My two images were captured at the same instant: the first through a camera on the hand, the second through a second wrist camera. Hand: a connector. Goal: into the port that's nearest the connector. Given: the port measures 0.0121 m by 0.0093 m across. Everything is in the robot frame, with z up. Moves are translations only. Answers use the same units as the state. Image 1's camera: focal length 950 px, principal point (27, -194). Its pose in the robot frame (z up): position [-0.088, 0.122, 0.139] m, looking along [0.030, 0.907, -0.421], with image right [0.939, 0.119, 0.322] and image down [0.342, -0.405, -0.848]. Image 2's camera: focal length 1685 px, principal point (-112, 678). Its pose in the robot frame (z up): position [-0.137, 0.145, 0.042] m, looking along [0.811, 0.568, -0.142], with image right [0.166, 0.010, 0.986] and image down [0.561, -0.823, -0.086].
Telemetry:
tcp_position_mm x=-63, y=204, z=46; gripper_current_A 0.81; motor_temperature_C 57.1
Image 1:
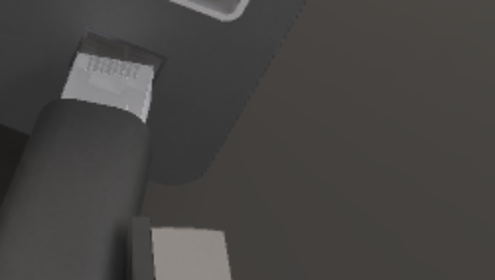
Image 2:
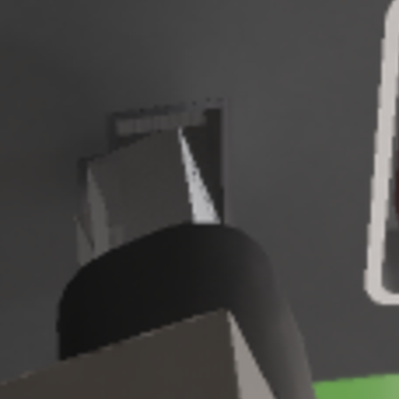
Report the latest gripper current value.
0.81 A
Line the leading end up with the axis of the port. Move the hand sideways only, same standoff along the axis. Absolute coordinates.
x=-63, y=204, z=47
